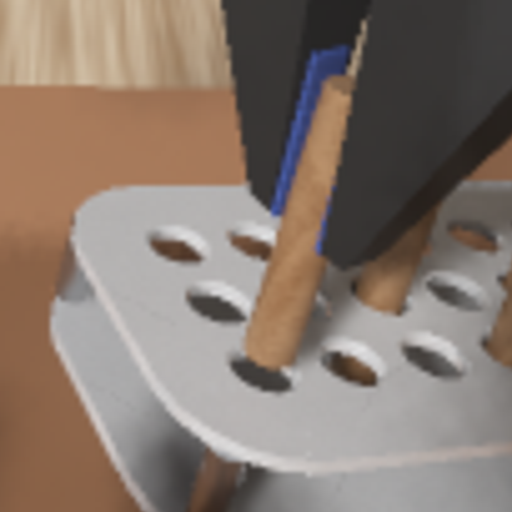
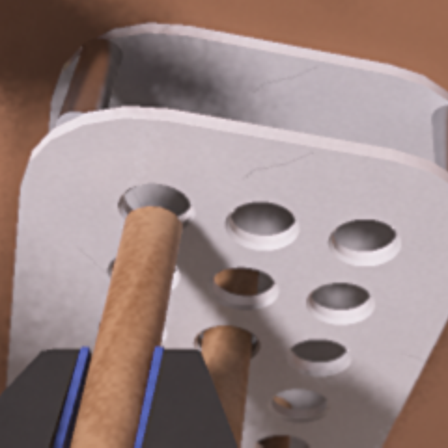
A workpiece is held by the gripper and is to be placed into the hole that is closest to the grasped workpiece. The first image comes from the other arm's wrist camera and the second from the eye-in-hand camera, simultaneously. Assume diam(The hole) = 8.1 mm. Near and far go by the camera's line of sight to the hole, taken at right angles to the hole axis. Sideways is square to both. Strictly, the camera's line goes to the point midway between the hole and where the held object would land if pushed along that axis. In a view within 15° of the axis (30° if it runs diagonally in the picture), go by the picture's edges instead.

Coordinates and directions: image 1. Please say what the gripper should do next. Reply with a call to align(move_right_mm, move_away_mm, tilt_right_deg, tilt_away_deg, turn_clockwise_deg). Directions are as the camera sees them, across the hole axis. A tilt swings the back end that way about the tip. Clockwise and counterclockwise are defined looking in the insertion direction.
align(0.0, 0.0, 0, 0, 0)
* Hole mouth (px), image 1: (264, 367)
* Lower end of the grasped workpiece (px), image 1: (268, 353)
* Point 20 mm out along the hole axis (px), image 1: (308, 232)
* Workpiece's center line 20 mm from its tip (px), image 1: (312, 217)
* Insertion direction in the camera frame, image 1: [-0.20, 0.90, 0.38]
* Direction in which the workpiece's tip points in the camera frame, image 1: [-0.19, 0.90, 0.38]
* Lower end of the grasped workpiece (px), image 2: (154, 223)
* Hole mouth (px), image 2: (156, 209)
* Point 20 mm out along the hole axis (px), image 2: (124, 358)
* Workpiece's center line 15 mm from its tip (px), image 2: (130, 333)
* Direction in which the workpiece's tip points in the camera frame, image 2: [-0.01, -0.61, 0.79]
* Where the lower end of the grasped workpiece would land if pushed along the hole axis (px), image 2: (156, 209)
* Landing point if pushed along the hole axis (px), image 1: (263, 367)
